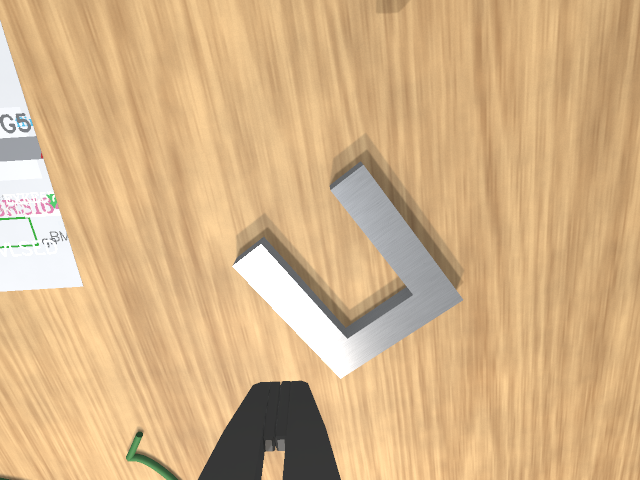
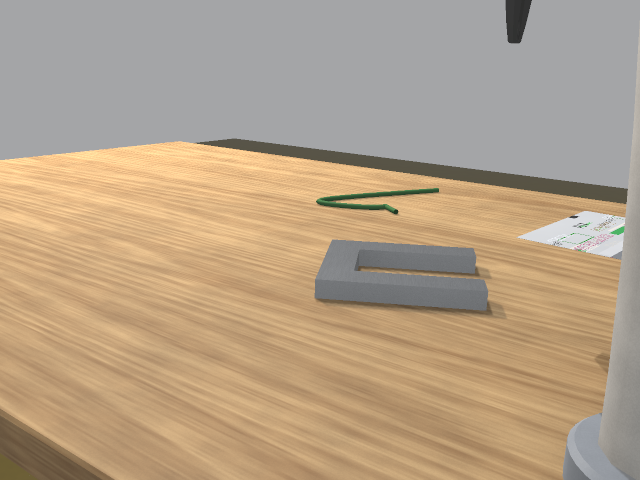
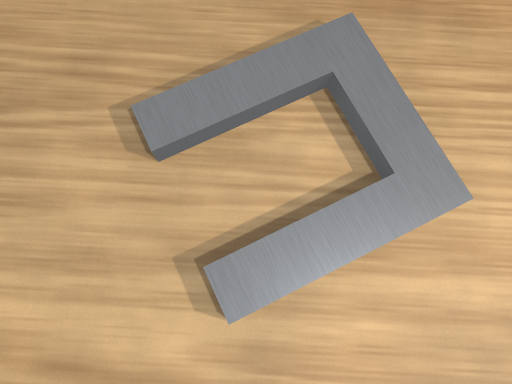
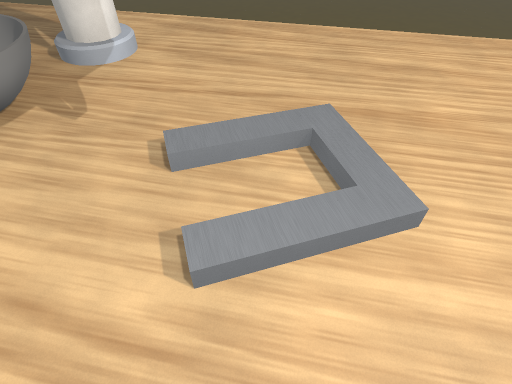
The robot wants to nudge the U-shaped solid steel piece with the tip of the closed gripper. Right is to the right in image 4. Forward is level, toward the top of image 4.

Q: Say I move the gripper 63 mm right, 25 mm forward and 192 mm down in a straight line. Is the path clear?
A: Yes.
